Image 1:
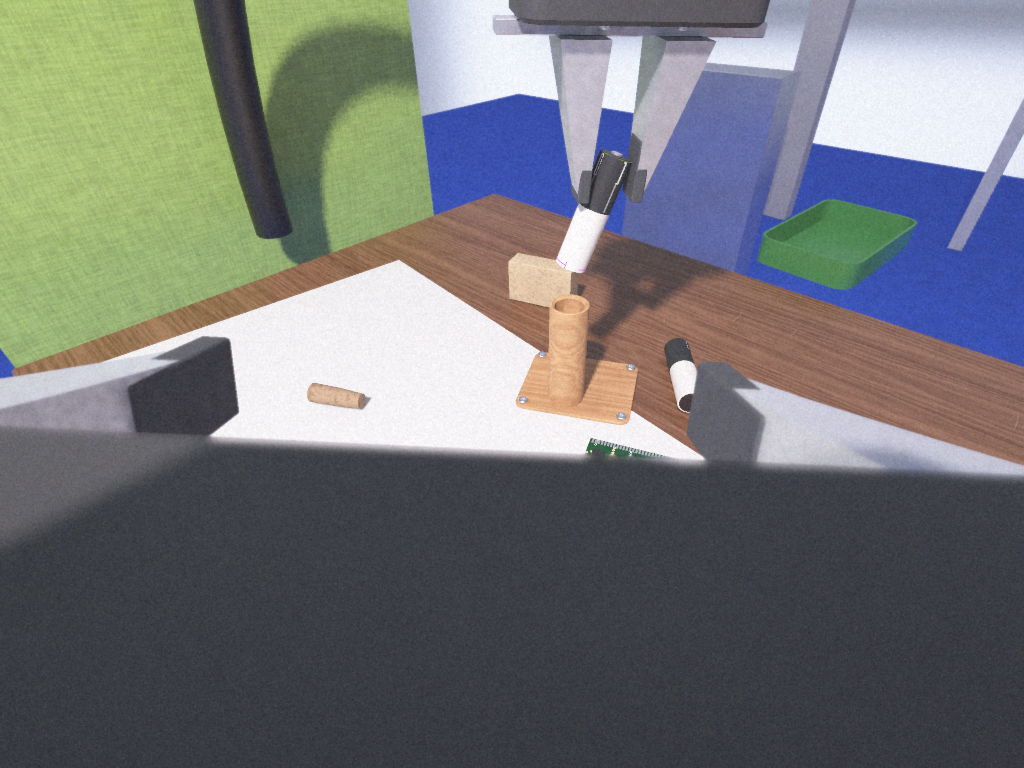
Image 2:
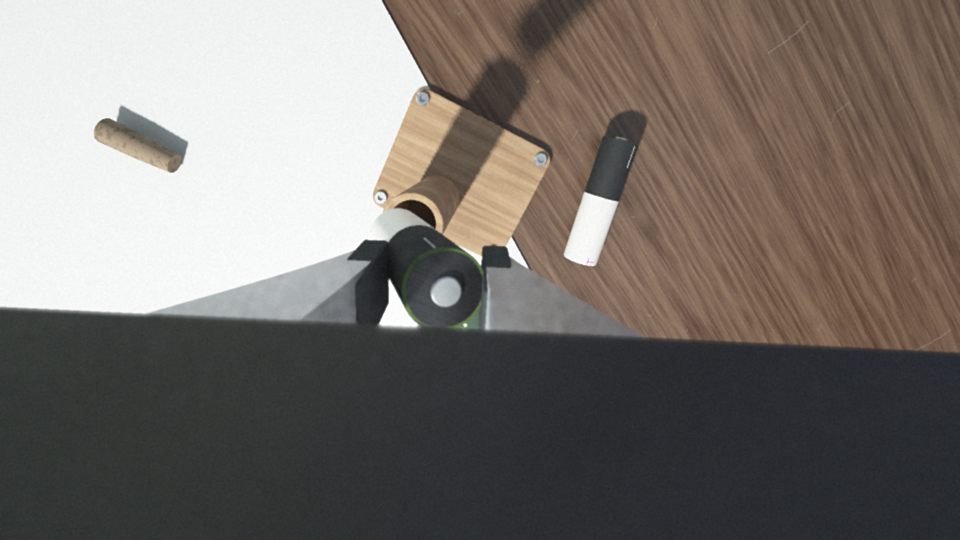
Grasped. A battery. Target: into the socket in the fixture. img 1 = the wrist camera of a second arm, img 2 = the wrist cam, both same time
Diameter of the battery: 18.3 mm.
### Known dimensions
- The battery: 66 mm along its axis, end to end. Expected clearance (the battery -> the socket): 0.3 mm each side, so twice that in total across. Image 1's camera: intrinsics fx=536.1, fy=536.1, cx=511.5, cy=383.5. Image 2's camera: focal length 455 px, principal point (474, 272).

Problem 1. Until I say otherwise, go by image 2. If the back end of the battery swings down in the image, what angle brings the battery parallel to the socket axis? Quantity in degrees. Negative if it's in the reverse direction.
1
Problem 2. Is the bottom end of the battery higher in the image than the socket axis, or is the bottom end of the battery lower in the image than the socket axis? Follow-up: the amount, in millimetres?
Higher, 1.1 mm
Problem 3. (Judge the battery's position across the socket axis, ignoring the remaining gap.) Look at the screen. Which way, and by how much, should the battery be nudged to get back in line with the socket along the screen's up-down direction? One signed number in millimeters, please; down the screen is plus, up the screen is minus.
+1.1 mm
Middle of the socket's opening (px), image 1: (569, 304)
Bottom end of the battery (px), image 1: (570, 266)
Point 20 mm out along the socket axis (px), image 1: (570, 274)
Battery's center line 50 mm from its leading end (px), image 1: (604, 183)
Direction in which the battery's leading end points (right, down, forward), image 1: [-0.32, 0.79, 0.52]
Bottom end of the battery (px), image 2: (397, 235)
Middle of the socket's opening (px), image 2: (411, 224)
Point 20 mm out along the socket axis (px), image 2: (401, 235)
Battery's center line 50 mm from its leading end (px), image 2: (429, 272)
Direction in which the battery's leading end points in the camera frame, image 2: [-0.31, -0.25, 0.92]
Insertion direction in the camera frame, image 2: [0.05, -0.29, 0.96]
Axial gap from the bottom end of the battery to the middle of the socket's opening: 25.3 mm
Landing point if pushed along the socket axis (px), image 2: (411, 221)
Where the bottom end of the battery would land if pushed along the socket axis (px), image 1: (568, 303)
